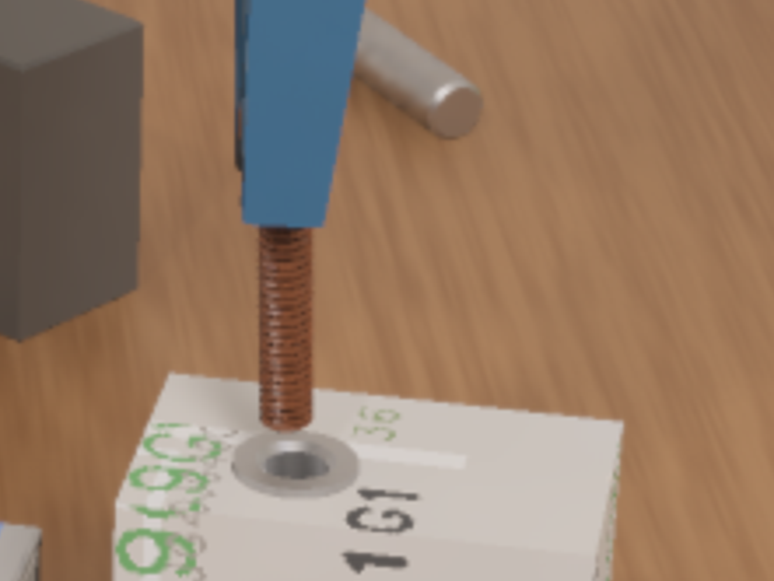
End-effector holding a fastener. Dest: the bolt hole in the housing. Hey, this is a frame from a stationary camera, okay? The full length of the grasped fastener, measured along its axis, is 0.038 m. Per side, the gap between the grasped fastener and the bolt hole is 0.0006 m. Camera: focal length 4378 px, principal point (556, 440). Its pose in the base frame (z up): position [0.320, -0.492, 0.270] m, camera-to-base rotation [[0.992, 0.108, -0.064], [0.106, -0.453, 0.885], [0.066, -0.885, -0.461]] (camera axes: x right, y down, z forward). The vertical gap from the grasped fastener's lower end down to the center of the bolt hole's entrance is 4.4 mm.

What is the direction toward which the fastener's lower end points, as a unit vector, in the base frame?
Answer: [0.03, 0.06, -1.00]
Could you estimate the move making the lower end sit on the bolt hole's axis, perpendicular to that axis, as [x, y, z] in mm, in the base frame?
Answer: [1.3, -0.7, 0.0]
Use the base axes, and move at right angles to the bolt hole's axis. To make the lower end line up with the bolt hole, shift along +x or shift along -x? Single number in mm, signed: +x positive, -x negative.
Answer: 1
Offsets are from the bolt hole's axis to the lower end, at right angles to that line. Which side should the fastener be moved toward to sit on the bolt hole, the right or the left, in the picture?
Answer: right
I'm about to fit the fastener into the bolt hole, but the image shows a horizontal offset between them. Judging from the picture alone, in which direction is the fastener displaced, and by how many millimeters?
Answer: Left, 1 mm.
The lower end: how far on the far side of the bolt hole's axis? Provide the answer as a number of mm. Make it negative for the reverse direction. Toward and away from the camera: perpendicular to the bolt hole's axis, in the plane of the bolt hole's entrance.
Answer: 1
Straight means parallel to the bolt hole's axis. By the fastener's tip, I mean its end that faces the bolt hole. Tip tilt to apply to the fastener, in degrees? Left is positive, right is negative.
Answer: +2.3°
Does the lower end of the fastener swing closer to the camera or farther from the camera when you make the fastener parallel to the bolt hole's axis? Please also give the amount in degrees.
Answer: closer, 3.0 degrees
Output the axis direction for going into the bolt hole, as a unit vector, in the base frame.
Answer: [0.00, 0.00, -1.00]
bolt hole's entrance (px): (295, 459)
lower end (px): (286, 419)
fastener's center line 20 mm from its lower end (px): (285, 255)
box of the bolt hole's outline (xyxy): [262, 444, 328, 475]
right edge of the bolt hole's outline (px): (328, 460)
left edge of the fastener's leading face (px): (259, 419)
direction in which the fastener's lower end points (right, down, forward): [-0.03, 0.86, 0.51]
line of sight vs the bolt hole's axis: 62.1 degrees
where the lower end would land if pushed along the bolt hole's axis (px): (285, 455)
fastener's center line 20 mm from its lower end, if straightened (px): (293, 251)
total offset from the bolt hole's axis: 1 mm
